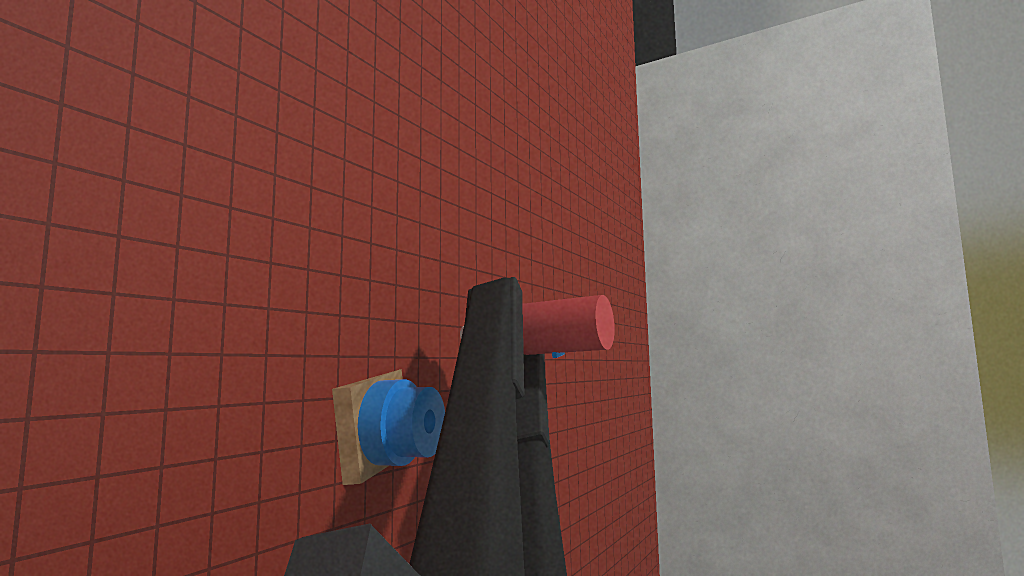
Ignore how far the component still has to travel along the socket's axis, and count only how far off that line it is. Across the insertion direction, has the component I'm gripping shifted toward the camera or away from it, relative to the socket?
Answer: It has shifted away from the camera.

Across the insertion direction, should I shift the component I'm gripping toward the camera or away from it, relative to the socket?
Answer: I should shift it toward the camera.

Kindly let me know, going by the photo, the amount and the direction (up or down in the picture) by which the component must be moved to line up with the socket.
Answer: Down, 21.6 mm

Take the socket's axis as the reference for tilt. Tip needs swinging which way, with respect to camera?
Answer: Toward the camera.

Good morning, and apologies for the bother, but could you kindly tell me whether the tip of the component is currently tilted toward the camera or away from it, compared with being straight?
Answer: Away
